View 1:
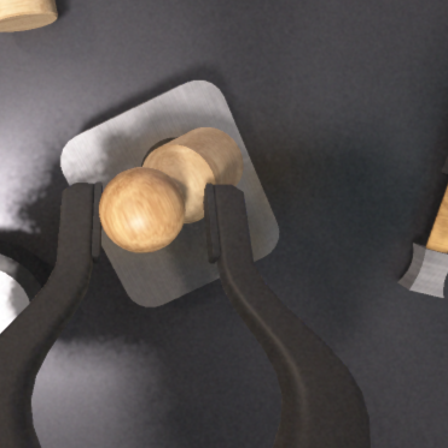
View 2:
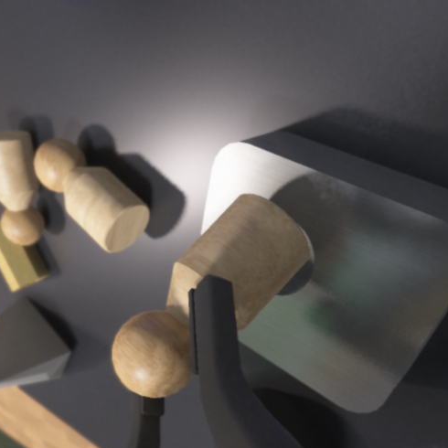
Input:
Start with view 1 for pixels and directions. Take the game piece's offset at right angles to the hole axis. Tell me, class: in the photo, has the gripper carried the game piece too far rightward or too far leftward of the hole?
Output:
It has carried it too far rightward.

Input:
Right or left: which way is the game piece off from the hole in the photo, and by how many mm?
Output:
Right, 8.4 mm

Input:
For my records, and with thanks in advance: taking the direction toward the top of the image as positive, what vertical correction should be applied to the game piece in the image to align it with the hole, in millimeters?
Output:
-3.5 mm

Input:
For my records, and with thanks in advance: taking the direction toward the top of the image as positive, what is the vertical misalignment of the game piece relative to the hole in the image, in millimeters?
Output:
+3.5 mm

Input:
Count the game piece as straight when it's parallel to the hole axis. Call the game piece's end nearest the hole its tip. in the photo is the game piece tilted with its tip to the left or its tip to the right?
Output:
right

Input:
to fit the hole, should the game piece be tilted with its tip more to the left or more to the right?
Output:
left

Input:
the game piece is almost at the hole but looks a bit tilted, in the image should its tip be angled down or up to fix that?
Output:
its tip should be angled down.

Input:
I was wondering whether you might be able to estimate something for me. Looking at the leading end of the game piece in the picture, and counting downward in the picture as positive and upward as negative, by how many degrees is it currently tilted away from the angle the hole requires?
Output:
-10°
